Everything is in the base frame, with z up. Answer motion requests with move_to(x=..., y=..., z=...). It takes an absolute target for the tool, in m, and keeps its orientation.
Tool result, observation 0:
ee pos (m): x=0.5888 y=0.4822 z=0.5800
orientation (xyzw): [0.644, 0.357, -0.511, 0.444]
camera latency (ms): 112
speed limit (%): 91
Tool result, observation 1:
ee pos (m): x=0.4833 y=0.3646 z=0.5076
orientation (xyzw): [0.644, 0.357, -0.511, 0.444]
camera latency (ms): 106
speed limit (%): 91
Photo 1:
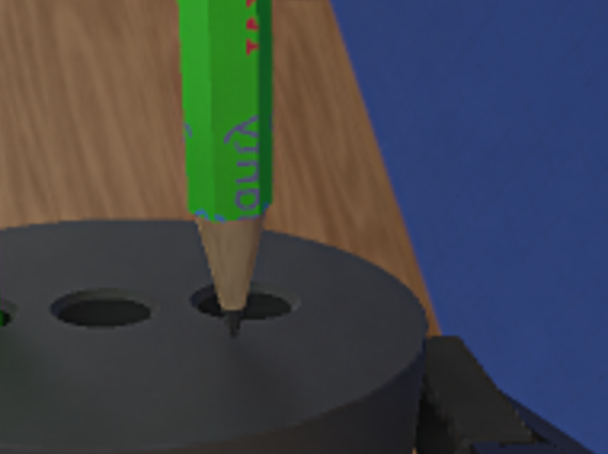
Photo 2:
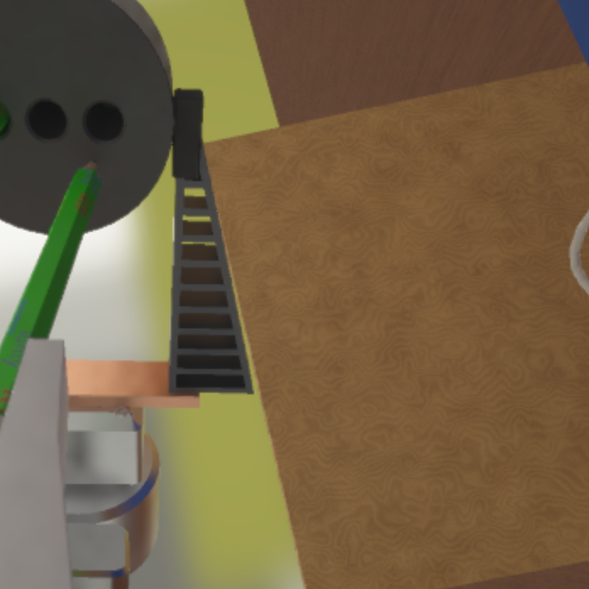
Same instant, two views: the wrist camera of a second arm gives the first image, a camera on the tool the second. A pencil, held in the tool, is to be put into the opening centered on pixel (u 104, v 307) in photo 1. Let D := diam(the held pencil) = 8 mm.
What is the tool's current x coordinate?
0.4833 m
